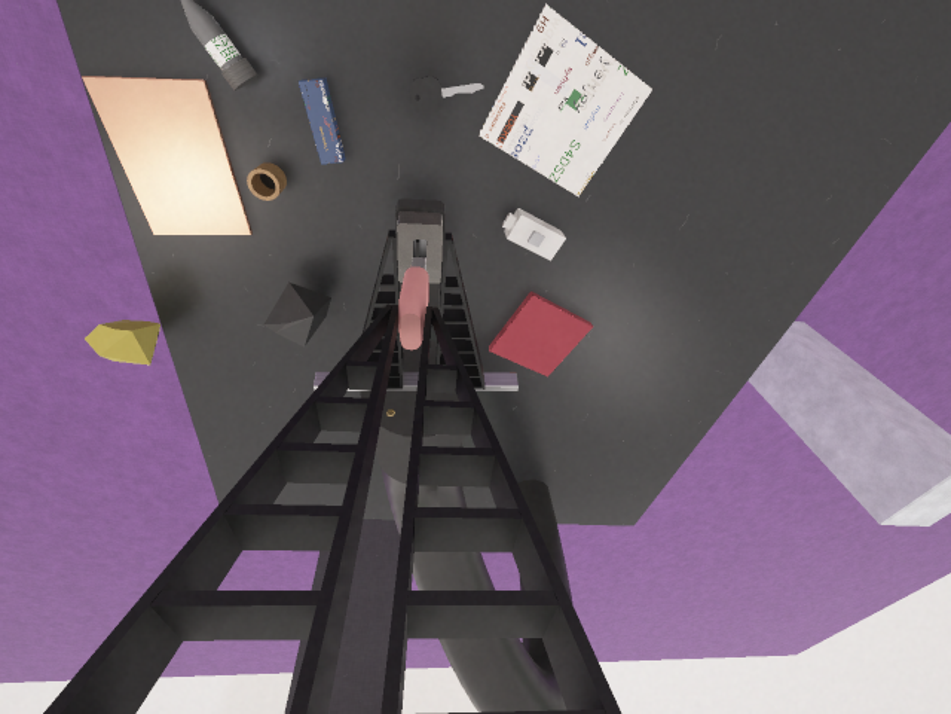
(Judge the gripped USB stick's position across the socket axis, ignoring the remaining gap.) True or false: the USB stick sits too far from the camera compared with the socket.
False
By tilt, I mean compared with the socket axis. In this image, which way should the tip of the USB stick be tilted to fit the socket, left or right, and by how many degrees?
Left, 3 degrees
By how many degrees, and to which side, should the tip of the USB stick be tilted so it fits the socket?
3° to the left
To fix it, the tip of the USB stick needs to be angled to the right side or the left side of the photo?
It needs to be angled to the left side.
